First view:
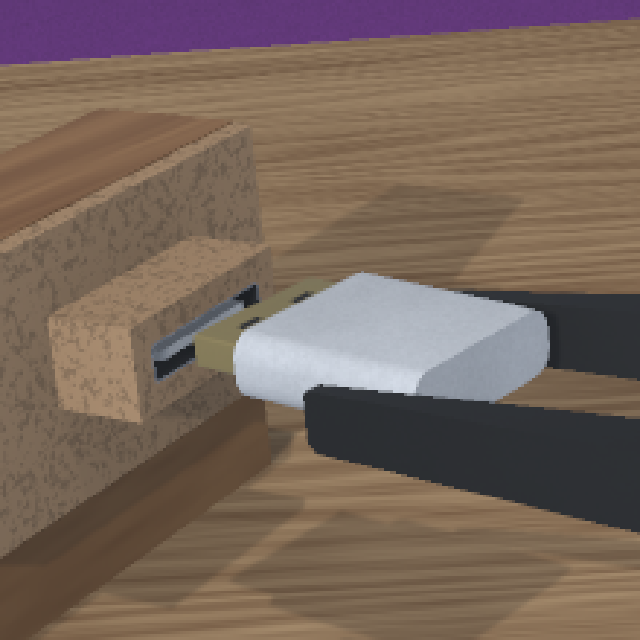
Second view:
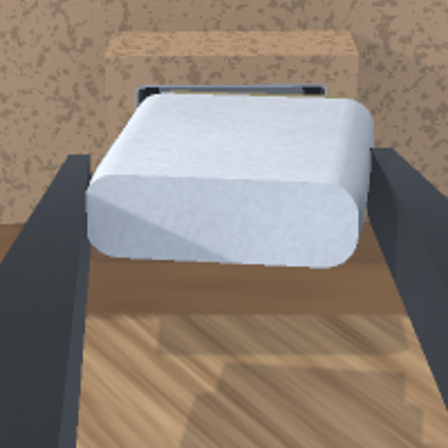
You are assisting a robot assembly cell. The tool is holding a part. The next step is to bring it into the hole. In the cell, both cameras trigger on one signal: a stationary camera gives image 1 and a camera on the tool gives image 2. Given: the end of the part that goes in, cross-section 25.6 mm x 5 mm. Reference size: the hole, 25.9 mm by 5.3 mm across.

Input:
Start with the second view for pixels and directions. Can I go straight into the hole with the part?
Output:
No. Swing the part's back end 8° right, pivoting on its tip. Move the part 4.2 mm left and 0.6 mm away from the camera. Then slide it straight in.

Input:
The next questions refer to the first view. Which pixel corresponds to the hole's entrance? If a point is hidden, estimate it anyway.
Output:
(207, 331)

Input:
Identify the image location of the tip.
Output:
(254, 320)

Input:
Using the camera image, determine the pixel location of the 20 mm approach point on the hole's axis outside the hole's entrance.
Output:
(322, 348)

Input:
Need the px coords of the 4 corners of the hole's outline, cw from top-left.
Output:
(152, 347), (256, 283), (260, 316), (156, 381)

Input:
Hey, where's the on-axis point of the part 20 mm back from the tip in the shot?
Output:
(358, 344)

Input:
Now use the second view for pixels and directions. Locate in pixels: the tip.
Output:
(262, 110)

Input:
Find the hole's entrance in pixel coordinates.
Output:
(231, 105)

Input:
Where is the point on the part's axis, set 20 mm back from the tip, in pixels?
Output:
(244, 156)

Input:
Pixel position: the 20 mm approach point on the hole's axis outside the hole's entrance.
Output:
(232, 149)

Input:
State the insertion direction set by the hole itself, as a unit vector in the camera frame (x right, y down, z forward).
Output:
[0.04, -0.33, 0.94]

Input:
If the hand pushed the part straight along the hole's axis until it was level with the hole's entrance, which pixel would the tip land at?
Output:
(261, 99)

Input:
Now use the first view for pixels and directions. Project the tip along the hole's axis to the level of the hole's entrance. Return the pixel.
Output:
(223, 315)

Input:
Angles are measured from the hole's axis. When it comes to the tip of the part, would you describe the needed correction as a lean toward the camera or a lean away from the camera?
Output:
Toward

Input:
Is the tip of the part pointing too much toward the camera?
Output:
No

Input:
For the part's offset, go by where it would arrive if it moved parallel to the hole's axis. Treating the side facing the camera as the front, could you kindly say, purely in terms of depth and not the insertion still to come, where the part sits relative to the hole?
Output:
Behind it
